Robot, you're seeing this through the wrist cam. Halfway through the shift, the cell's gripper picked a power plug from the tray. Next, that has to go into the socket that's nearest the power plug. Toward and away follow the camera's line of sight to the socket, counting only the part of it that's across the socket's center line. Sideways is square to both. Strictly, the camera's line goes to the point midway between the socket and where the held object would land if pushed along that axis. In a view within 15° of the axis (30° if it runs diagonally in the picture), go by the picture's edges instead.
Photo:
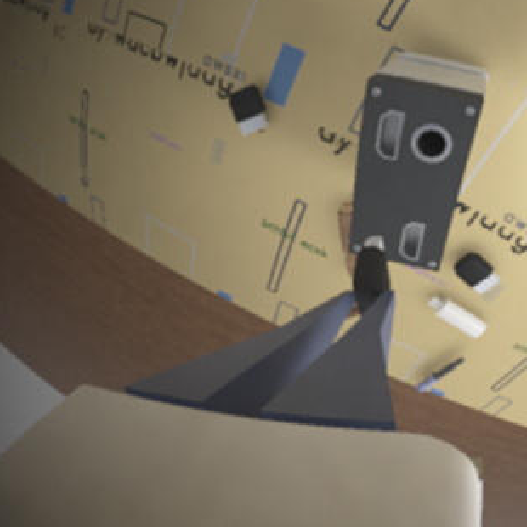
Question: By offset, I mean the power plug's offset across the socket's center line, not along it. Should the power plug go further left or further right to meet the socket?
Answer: right

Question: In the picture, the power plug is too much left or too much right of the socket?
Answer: Too much left

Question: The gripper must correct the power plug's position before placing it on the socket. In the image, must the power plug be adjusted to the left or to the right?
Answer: To the right

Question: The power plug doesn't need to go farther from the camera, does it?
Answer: Yes, it does.

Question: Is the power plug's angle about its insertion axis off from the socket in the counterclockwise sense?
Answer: Yes.

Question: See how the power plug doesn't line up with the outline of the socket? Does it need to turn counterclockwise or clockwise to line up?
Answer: clockwise

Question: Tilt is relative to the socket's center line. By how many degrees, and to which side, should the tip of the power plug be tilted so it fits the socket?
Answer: 9° to the right
